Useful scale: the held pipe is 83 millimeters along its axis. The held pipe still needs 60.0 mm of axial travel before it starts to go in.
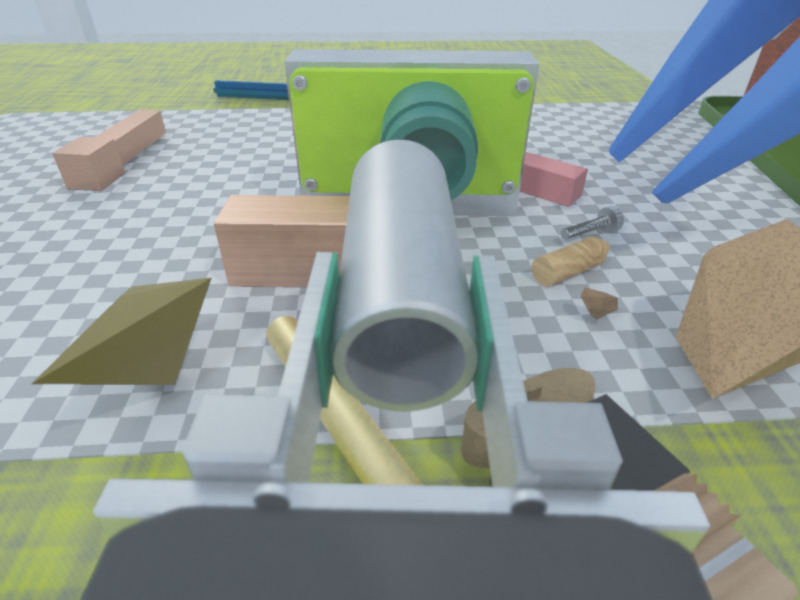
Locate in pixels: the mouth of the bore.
[429, 163]
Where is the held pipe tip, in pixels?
[399, 186]
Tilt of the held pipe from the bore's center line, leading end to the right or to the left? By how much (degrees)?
Left, 2°
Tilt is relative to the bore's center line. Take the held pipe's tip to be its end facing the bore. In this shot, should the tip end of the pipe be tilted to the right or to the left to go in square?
It should be tilted to the right.
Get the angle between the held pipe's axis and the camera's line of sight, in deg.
25°
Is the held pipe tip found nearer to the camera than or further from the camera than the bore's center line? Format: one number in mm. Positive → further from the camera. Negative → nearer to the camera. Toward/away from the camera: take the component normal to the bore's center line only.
-18
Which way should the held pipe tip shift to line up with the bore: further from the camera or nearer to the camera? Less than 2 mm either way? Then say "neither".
Further
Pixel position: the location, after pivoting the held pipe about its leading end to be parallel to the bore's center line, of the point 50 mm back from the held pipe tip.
[395, 272]
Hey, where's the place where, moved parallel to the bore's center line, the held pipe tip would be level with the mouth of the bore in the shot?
[402, 123]
